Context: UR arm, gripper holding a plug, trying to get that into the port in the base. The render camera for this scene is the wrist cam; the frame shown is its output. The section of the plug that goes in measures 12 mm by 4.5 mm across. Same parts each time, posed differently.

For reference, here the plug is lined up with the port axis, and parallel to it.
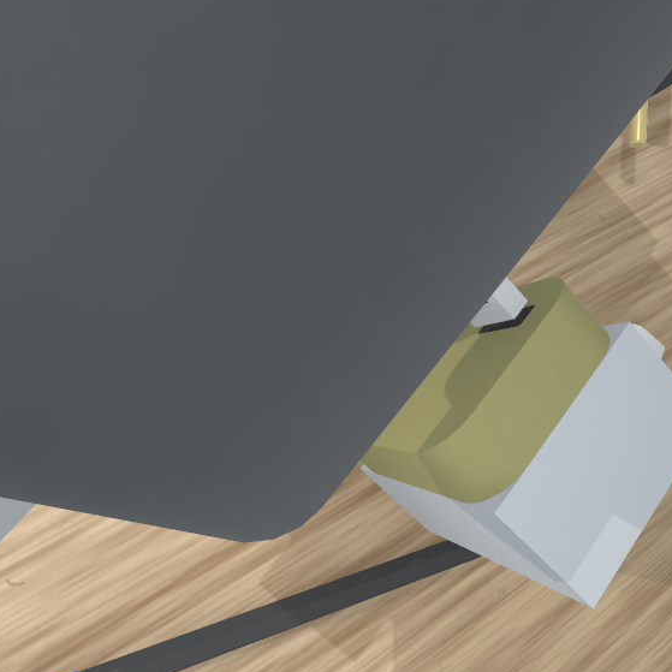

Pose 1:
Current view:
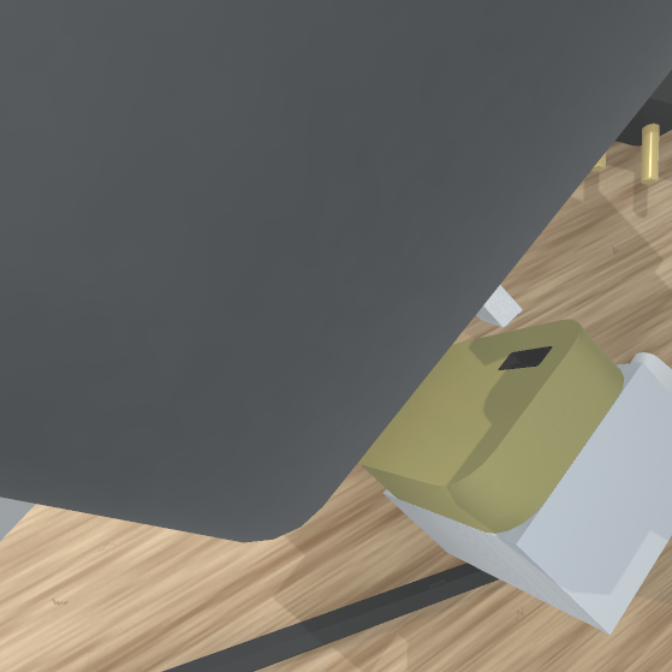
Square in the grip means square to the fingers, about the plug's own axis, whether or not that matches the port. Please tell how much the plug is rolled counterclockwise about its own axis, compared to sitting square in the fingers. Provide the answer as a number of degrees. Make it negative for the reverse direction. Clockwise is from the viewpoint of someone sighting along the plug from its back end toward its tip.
-20.7

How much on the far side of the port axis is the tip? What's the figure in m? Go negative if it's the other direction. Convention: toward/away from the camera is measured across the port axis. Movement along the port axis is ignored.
-0.0038
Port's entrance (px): (523, 358)

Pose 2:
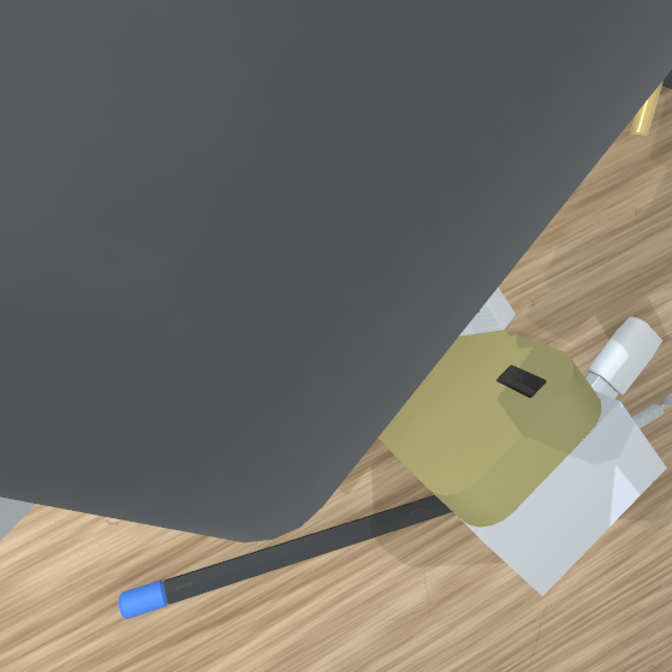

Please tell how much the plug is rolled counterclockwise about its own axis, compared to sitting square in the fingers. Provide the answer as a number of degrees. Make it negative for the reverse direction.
7.2

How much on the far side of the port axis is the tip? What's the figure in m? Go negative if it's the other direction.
-0.0088
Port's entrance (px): (520, 380)

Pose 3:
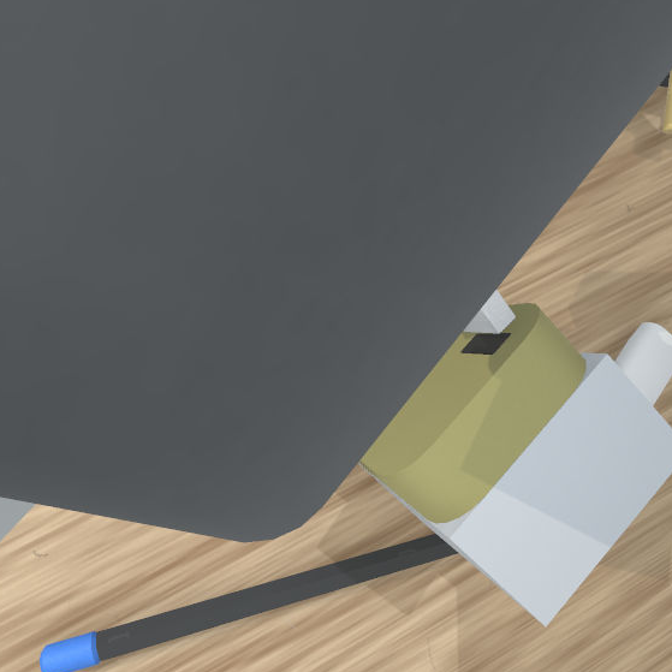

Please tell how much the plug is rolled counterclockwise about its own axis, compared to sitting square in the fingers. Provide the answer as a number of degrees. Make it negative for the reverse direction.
-8.0

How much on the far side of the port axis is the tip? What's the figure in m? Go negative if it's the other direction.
0.0011
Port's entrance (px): (484, 343)

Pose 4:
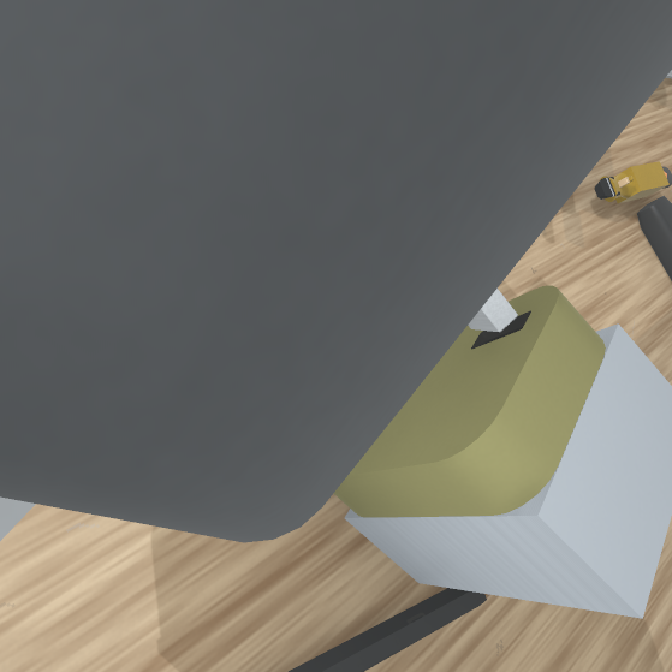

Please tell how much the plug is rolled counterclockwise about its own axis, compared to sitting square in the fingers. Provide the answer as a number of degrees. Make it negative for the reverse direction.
-13.7

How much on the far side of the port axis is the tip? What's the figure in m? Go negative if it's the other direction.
0.0001
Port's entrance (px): (499, 330)

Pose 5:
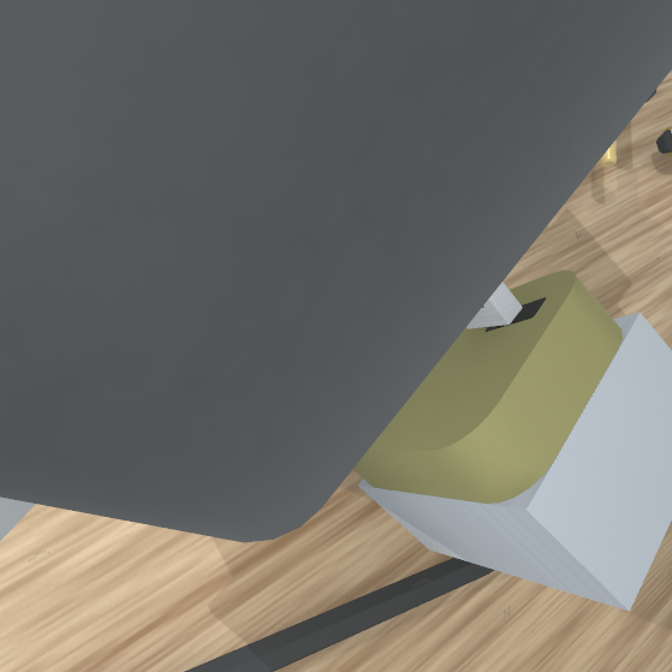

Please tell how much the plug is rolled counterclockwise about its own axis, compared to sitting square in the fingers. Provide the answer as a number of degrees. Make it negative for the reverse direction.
0.0

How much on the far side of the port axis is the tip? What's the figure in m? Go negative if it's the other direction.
0.0034
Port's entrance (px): (514, 315)

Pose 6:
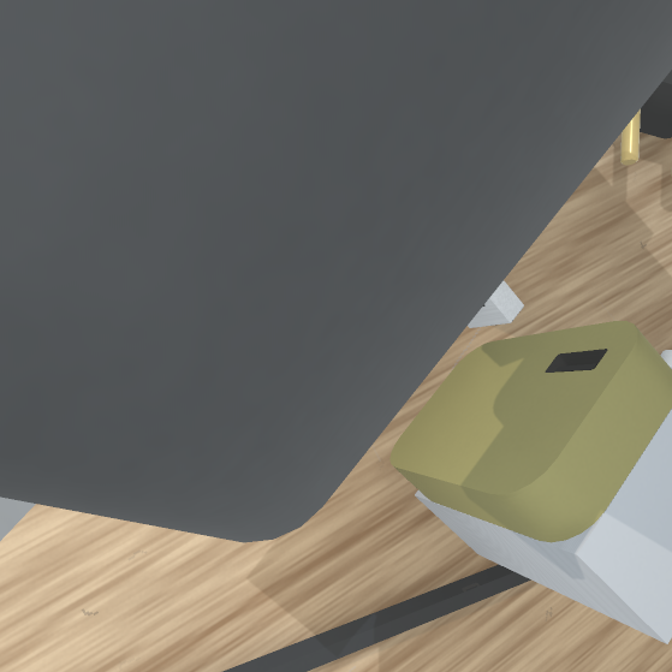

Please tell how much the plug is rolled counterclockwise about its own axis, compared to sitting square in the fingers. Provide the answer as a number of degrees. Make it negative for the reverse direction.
0.0

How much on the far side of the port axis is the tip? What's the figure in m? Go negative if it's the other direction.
0.0003
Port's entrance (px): (574, 361)

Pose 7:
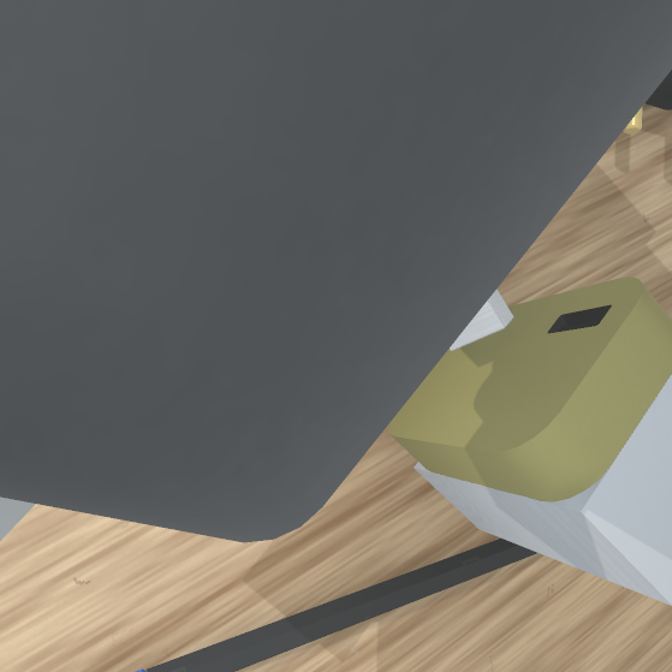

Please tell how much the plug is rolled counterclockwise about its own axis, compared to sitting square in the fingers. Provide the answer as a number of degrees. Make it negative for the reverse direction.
23.3

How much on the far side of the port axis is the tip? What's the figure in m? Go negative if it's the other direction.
-0.0060
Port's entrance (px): (577, 319)
